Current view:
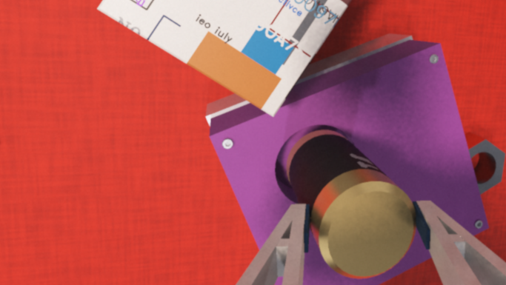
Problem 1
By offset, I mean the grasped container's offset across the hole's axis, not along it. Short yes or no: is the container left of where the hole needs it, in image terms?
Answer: Yes
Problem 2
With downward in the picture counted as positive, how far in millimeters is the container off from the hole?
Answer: -5.6 mm
